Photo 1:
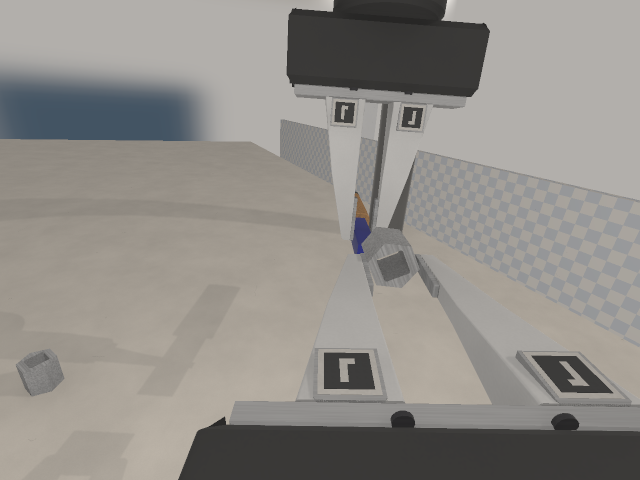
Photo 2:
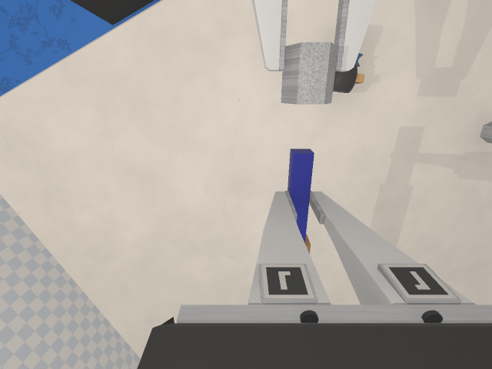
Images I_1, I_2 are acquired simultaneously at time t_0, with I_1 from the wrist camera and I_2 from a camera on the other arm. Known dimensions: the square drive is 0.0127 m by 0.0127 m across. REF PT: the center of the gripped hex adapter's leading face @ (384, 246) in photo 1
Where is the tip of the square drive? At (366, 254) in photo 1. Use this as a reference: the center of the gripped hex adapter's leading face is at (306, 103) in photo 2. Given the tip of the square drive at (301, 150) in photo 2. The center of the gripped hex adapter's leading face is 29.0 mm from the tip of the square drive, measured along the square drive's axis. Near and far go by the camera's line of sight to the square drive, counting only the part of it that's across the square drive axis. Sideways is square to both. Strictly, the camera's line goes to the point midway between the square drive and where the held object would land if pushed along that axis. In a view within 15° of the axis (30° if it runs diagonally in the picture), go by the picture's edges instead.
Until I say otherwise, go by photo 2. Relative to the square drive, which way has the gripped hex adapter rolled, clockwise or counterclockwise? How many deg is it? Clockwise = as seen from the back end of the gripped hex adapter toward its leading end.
Counterclockwise, 28 deg

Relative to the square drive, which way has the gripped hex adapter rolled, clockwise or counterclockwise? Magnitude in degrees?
Counterclockwise, 28 deg

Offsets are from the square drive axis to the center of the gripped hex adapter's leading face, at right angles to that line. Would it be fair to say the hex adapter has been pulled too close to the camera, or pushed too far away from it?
pulled

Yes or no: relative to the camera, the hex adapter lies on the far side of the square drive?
No
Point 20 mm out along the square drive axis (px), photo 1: (371, 267)
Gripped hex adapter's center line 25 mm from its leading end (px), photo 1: (393, 265)
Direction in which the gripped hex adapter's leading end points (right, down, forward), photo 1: [0.01, -0.35, 0.94]
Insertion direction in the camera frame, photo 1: [0.01, -0.35, 0.94]
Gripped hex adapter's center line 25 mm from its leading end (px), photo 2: (310, 47)
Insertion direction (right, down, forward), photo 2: [0.00, 0.93, 0.36]
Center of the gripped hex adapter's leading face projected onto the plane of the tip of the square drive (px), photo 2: (301, 158)
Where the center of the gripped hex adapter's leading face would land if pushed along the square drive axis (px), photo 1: (375, 229)
